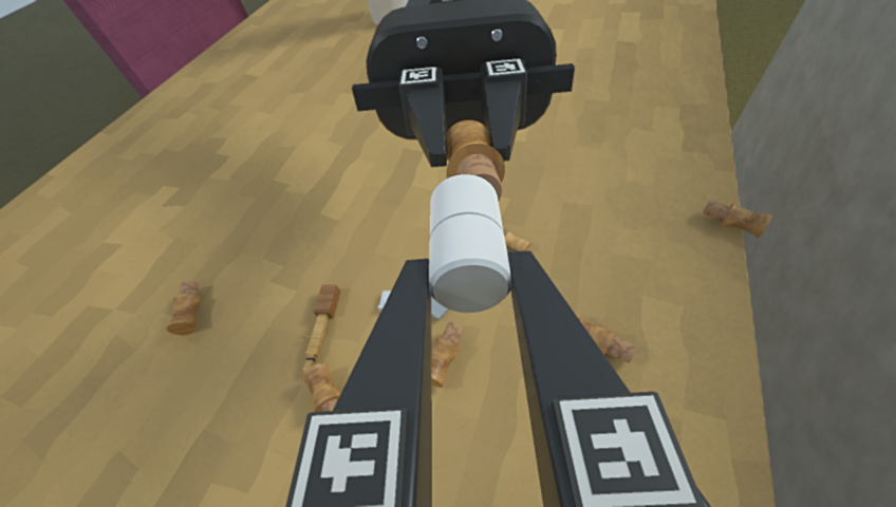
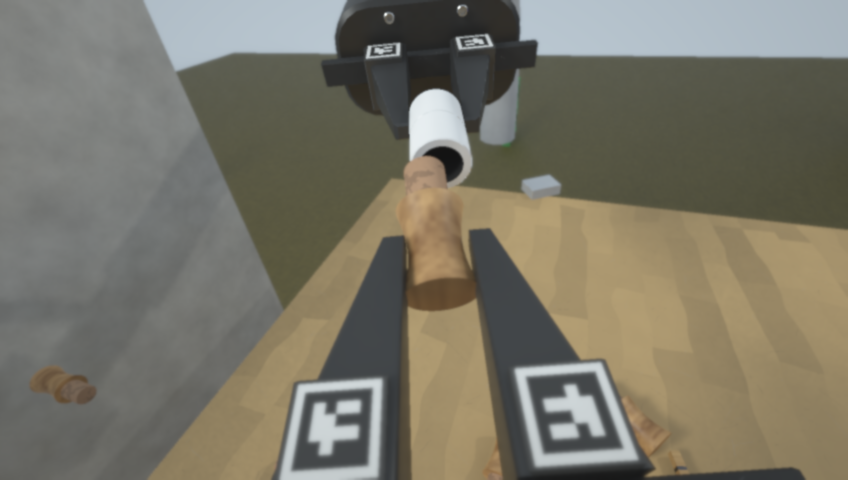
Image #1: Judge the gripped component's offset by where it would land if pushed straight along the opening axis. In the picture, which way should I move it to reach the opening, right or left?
left

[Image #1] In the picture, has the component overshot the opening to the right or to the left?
It has overshot to the right.

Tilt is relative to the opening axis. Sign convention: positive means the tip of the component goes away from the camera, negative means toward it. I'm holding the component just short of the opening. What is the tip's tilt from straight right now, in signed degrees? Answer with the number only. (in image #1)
-11

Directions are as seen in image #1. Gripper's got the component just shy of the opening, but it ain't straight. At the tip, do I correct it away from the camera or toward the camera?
Away

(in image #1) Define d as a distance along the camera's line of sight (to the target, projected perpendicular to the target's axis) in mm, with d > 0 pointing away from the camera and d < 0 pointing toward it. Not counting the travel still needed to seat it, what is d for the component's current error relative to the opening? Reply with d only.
-0.7

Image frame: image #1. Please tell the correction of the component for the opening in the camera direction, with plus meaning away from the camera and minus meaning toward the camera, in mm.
+0.7 mm

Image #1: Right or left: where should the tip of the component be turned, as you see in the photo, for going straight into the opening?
left

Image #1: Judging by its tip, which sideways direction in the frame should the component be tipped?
Left
